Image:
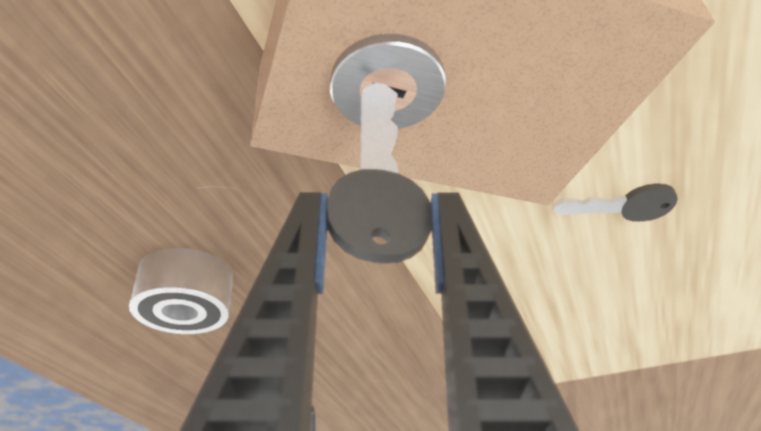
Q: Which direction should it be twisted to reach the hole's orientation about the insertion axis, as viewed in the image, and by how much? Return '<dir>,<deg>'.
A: clockwise,9

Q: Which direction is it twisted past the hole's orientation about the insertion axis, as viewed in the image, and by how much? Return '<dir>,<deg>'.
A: counterclockwise,9

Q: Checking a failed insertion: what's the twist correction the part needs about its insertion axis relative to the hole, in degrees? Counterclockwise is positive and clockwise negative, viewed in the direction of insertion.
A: -9°

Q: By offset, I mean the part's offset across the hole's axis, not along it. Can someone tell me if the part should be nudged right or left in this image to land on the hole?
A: It should be nudged right.

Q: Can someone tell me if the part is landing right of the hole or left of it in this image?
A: It's landing left of it.

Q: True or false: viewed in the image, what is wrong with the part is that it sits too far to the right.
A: False

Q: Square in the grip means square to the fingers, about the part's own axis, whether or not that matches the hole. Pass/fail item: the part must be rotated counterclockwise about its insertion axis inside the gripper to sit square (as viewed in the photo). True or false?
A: True

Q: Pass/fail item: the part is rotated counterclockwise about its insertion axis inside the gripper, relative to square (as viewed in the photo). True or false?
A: False

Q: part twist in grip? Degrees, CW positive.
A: +10°

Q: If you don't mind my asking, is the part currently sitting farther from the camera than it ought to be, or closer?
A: closer

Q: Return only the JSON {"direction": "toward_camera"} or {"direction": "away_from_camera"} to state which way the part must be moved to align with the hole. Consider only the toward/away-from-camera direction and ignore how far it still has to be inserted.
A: {"direction": "away_from_camera"}

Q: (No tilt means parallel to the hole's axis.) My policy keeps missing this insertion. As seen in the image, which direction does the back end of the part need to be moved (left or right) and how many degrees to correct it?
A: Right, 2 degrees

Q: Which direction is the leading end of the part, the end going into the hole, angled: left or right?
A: right

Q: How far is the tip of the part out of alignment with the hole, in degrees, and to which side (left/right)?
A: 2 degrees, right
